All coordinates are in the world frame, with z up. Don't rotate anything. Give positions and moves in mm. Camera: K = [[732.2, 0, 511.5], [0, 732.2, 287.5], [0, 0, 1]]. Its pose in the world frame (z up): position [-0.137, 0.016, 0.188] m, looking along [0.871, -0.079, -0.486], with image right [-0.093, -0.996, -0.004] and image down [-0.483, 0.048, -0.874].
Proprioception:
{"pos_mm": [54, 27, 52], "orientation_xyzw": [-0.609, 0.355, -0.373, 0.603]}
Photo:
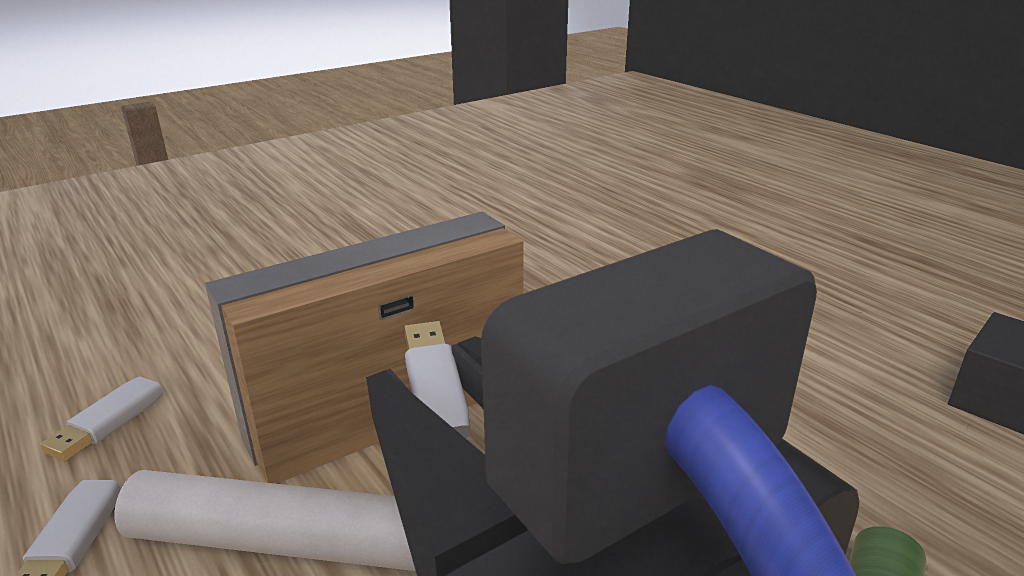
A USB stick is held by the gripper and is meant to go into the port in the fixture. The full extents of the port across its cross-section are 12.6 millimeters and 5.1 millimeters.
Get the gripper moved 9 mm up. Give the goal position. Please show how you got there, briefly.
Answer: Now at [54, 27, 52]
Move by [0, 0, 9]
x: 54 + 0 = 54
y: 27 + 0 = 27
z: 52 + 9 = 61
=> [54, 27, 61]

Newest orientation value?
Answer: [-0.609, 0.355, -0.373, 0.603]

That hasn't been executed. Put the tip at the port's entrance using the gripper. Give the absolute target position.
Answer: [68, 36, 52]
